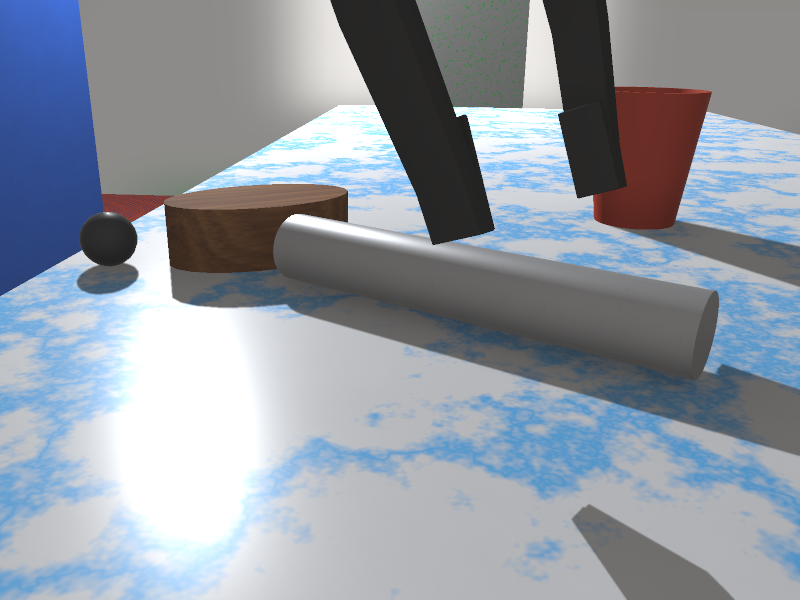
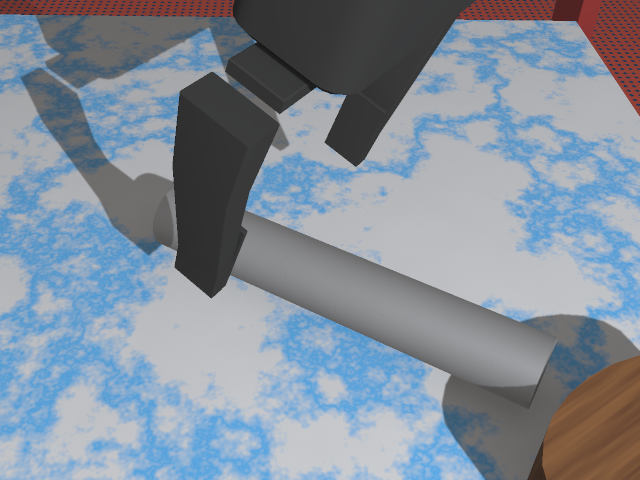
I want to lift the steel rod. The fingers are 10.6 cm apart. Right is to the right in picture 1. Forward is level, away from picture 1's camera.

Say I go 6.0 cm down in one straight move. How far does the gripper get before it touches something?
About 5.1 cm
